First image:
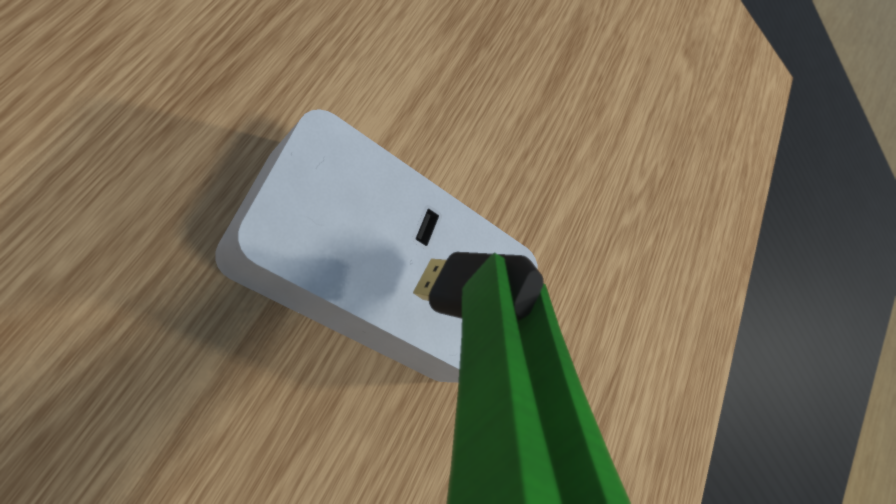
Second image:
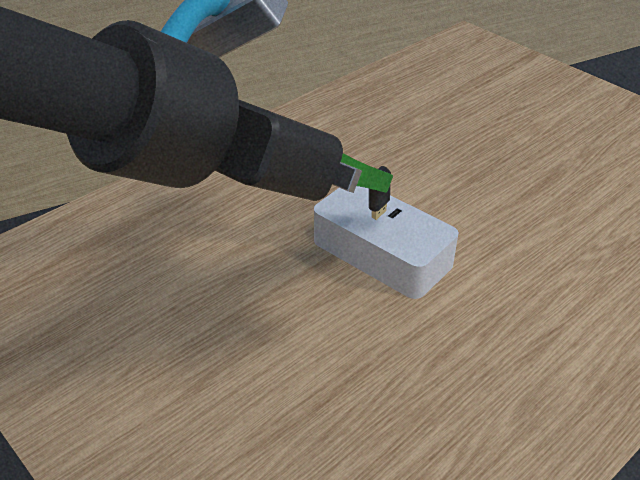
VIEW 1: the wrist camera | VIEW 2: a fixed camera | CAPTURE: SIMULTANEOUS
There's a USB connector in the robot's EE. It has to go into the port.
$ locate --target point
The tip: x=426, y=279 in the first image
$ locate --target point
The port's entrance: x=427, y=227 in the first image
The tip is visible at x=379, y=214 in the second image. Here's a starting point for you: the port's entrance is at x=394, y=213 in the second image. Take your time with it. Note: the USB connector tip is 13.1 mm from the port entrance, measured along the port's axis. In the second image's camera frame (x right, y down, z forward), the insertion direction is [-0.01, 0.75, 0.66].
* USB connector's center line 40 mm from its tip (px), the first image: x=514, y=291
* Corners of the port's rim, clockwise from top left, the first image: x=427, y=207, x=439, y=215, x=426, y=246, x=414, y=239
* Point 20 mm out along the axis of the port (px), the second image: x=396, y=192
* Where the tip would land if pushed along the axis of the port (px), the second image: x=378, y=227
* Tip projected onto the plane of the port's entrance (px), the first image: x=405, y=284
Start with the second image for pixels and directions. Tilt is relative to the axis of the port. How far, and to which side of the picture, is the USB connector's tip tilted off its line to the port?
2° to the right
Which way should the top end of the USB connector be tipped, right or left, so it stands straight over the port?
It should be tipped right.
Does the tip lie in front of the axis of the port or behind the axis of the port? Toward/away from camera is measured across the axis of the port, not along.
In front
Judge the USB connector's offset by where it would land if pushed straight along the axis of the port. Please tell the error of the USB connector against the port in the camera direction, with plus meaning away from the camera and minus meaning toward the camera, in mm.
-18 mm
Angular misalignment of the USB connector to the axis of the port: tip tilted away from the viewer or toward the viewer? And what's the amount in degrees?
Away, 12°
